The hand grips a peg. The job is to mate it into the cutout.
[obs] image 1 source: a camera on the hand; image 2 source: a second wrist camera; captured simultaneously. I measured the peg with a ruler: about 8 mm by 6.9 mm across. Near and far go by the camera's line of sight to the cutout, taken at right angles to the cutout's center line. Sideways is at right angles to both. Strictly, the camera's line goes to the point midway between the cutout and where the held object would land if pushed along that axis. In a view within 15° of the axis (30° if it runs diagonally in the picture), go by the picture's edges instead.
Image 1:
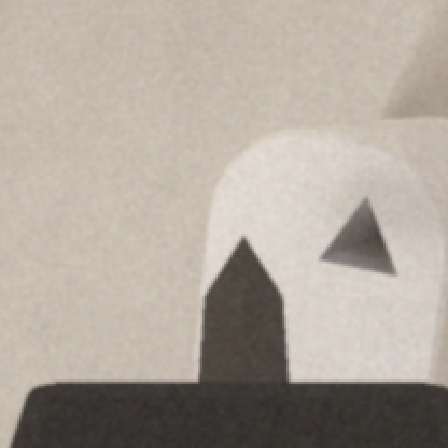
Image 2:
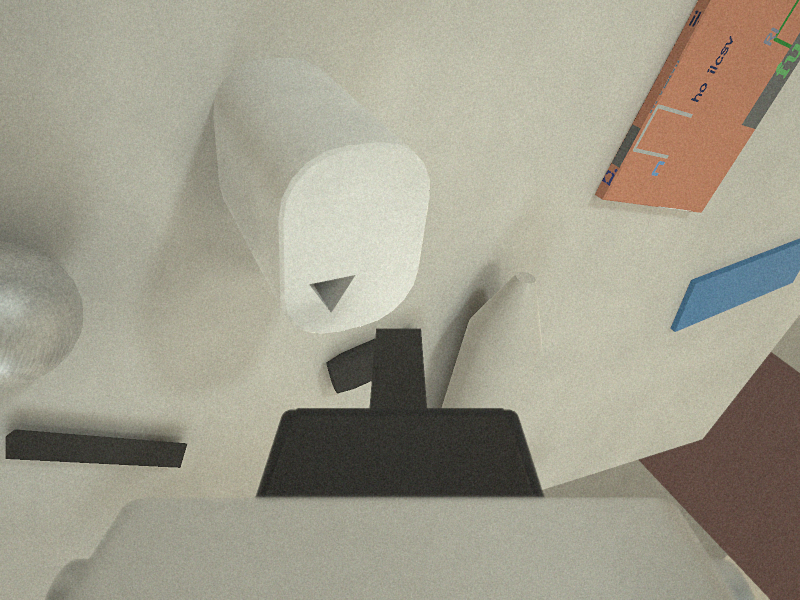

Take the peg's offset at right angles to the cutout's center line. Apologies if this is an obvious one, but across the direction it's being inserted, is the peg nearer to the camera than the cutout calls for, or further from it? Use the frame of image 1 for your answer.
further
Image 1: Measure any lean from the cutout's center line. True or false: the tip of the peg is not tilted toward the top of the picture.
False
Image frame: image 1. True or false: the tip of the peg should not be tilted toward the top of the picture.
True
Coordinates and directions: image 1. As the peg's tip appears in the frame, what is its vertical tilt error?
Tip tilted up
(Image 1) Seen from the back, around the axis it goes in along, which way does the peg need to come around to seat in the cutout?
Clockwise
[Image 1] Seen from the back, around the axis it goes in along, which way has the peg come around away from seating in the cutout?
Counterclockwise
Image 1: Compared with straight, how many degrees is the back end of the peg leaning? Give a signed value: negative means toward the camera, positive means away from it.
-18°
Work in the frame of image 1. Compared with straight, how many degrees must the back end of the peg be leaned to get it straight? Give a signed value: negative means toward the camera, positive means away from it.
+18°
